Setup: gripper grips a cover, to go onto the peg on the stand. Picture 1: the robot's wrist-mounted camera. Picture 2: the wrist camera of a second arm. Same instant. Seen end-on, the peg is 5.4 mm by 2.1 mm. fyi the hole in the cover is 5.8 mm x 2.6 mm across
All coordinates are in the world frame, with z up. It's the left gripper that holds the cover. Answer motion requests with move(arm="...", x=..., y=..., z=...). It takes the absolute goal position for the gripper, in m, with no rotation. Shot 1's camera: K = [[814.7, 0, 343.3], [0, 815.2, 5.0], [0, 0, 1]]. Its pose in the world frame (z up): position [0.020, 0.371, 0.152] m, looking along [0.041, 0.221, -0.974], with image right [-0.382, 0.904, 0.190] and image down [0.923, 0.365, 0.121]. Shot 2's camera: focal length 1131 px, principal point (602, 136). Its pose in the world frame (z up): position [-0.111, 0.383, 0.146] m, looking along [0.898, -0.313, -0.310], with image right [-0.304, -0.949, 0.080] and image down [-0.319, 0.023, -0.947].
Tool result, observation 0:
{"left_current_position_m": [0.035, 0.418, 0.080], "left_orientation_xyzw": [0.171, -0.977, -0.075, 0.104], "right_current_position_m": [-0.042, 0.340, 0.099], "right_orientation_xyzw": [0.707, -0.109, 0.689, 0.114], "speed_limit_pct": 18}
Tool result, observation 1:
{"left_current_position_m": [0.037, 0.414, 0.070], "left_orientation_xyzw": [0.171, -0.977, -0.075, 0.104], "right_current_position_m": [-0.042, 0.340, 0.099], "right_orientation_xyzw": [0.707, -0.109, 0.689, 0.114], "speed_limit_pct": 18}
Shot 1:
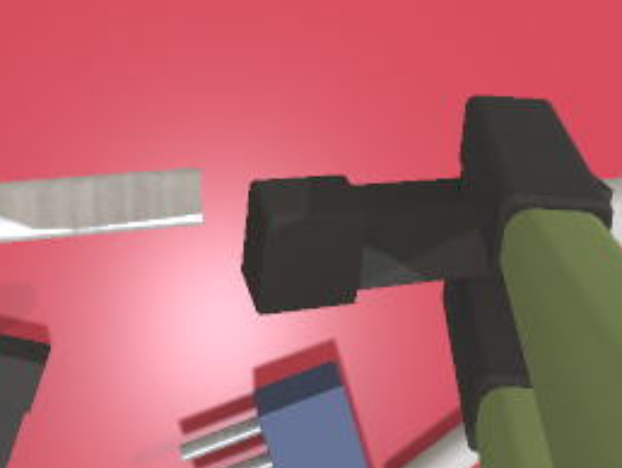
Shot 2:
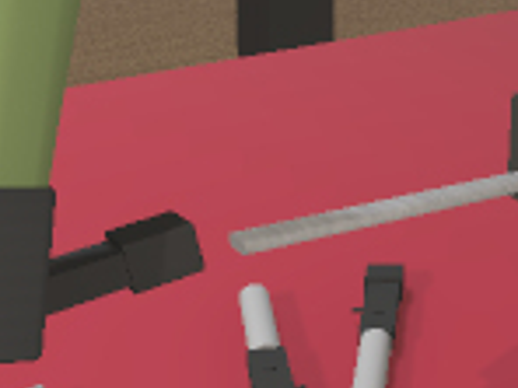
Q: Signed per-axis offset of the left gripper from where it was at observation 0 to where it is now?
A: [0.002, -0.004, -0.010]

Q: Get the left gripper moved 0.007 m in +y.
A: move(arm="left", x=0.037, y=0.421, z=0.070)
